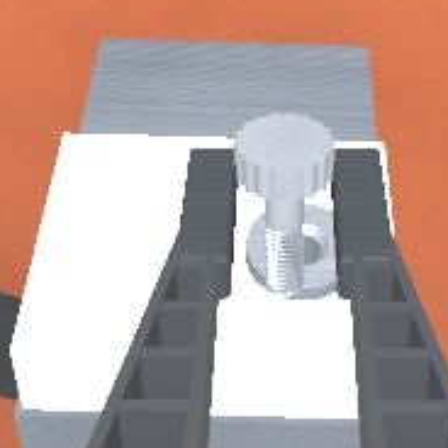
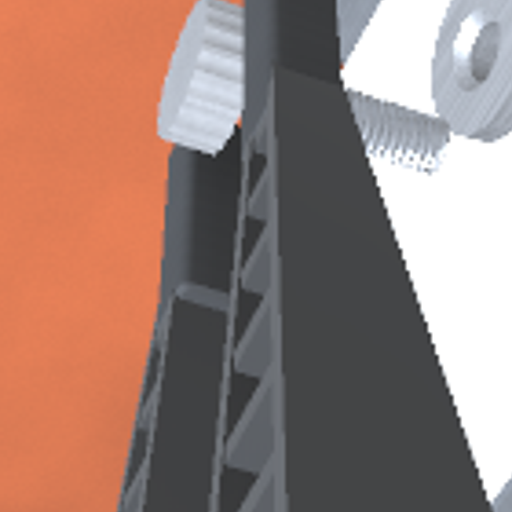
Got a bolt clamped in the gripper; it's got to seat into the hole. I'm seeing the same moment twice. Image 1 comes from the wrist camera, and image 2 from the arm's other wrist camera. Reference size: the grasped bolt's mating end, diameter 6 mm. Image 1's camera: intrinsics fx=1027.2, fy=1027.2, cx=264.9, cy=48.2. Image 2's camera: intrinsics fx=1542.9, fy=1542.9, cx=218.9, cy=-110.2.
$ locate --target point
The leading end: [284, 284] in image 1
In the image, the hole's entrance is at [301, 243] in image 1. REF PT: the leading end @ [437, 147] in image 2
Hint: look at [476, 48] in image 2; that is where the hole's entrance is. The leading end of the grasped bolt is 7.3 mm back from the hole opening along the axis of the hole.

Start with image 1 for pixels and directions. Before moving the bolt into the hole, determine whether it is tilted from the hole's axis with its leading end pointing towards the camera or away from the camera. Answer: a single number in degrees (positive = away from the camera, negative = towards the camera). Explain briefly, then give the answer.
Leading end at [284, 284]
20 mm back along its center line: [284, 179]
If it were straight, that would be at [289, 195]
The difference has a component of 16.4 px away from the camera
At about 5.08 px/mm, that's 16.4 / 5.08 = 3.2 mm
Its rear end leans asin(3.2 / 20) = 9° that way, so its leading end points towards the camera
Answer: -9
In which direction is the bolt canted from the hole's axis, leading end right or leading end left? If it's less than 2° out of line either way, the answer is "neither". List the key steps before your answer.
Leading end at [284, 284]
20 mm back along its center line: [284, 179]
If it were straight, that would be at [289, 195]
The difference has a component of 6.4 px left
At about 6.95 px/mm, that's 6.4 / 6.95 = 0.9 mm
Its rear end leans asin(0.9 / 20) = 3° that way, so its leading end points right
Answer: Right
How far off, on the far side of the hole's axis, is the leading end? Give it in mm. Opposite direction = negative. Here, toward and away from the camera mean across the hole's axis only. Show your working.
Image 1: leading end at [284, 284], hole at [301, 243]
Image 2: leading end at [437, 147], hole at [476, 48]
Let g be the gap along the axis, d the offset away from image 1's camera, and s the offset to the right in image 1
s ≈ -2.4 mm
In image 1 it looks -6.4 mm out along the axis: 0.65 g + 0.76 d + 0.01 s = -6.4
In image 2 it looks 1.2 mm out along the axis: 0.87 g + 0.4 d - 0.28 s = 1.2
Solving: g = 7.4 mm, d = -14.7 mm
Answer: -14.7
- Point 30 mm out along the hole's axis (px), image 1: [310, 113]
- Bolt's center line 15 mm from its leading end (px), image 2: [297, 102]
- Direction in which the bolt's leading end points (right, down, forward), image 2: [0.93, 0.32, 0.16]
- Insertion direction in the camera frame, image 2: [0.91, 0.26, 0.32]
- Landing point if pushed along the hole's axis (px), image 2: [501, 162]
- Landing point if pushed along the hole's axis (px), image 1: [282, 313]
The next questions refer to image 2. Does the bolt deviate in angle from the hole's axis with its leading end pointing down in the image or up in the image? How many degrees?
4° down
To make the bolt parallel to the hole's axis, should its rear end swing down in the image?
Yes
